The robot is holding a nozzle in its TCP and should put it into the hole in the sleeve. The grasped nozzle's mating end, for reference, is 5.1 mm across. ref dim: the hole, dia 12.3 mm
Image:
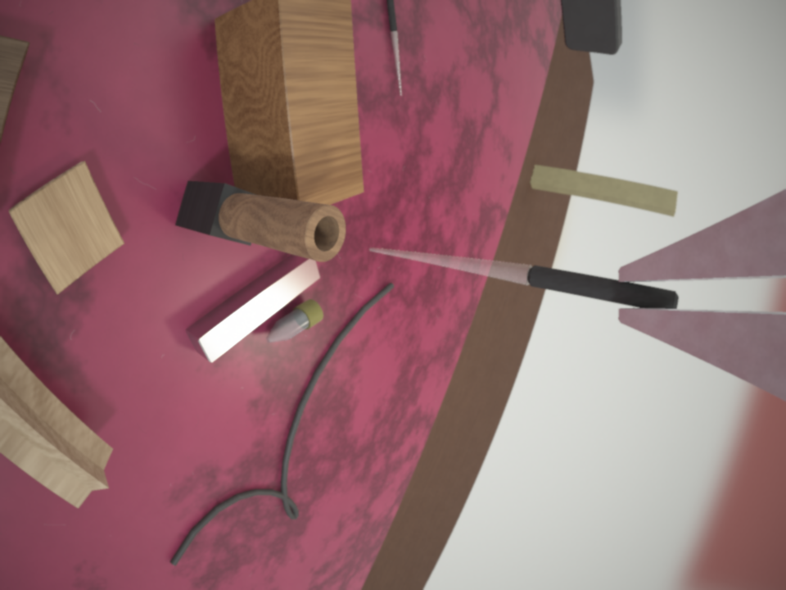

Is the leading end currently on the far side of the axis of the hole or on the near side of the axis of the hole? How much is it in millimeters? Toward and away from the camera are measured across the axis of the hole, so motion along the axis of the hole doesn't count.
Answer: Far side, 2.0 mm

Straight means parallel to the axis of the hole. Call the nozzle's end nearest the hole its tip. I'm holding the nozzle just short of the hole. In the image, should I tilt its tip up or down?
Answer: Up

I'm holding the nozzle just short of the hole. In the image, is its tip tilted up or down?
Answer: Down

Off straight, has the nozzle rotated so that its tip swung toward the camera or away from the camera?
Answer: Away from the camera

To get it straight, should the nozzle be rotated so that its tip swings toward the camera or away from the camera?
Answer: Toward the camera

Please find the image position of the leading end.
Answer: [370, 249]

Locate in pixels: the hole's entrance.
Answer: [327, 233]

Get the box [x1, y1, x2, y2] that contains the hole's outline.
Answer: [313, 216, 339, 251]

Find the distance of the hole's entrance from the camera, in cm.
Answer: 13.8 cm

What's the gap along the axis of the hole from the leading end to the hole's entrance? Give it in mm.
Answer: 18.1 mm

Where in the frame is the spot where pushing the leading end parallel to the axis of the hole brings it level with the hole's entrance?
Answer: [329, 239]
